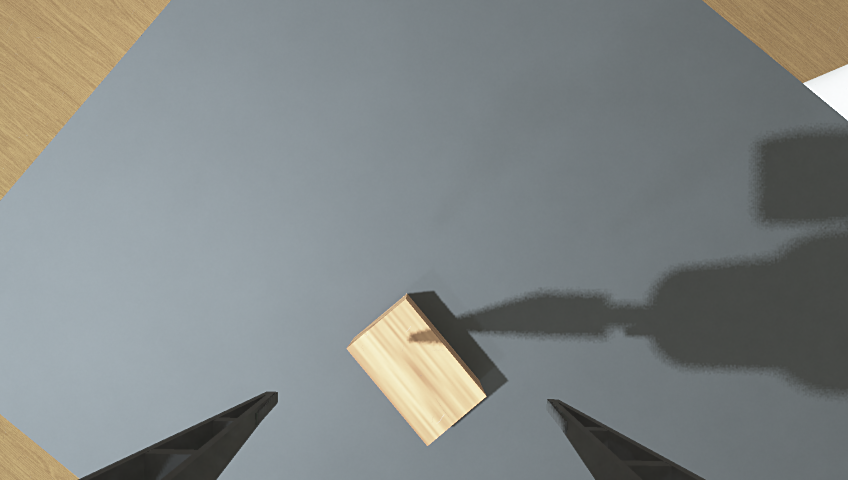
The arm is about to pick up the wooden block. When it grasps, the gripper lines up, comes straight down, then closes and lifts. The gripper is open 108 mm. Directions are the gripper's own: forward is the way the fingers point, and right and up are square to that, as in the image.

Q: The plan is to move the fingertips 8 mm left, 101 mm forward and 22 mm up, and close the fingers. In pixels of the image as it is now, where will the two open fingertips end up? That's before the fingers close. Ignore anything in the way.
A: (324, 302) and (484, 307)

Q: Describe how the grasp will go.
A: It slips out as the fingers close.
